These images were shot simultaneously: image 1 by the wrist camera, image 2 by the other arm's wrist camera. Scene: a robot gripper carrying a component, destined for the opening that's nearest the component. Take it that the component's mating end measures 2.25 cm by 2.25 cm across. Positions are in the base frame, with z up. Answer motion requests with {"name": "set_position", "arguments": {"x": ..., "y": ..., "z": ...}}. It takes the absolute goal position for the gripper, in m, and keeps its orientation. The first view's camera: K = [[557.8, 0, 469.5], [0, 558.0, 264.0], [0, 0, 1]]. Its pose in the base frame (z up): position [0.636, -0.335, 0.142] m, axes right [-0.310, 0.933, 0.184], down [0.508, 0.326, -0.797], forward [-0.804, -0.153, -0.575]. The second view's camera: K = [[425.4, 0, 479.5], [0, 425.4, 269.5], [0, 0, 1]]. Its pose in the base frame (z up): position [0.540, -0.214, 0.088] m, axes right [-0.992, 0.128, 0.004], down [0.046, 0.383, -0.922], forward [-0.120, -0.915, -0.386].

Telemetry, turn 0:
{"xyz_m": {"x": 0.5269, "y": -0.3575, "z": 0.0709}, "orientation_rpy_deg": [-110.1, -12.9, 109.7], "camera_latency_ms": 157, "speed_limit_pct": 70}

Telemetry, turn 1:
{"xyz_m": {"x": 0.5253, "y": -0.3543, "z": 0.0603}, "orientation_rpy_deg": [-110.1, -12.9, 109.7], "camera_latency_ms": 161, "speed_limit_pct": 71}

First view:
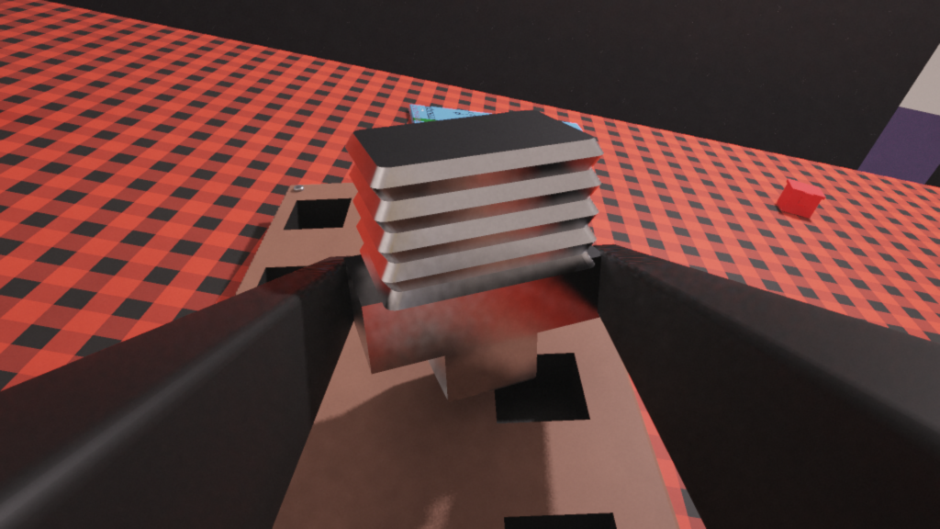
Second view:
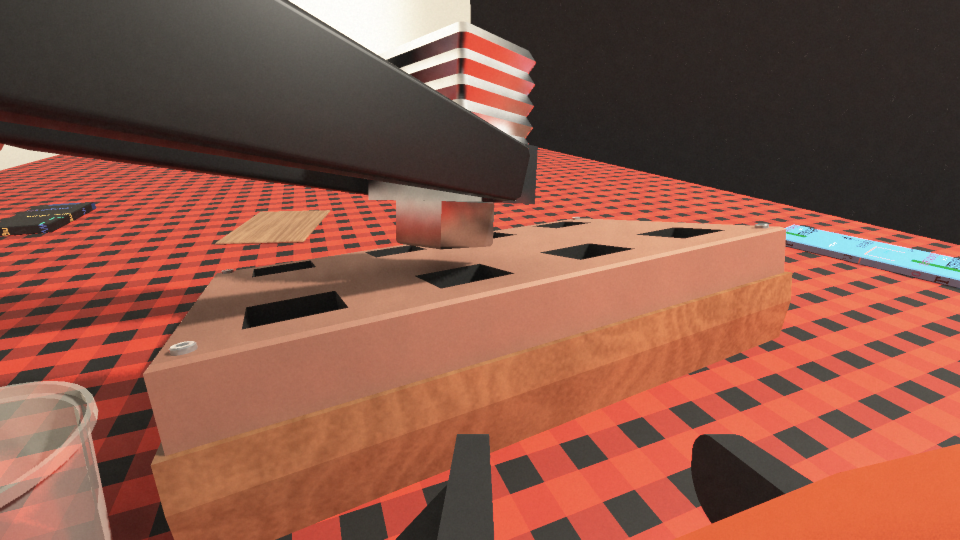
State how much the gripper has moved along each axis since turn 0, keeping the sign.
{"x": -0.0016, "y": 0.0032, "z": -0.0106}
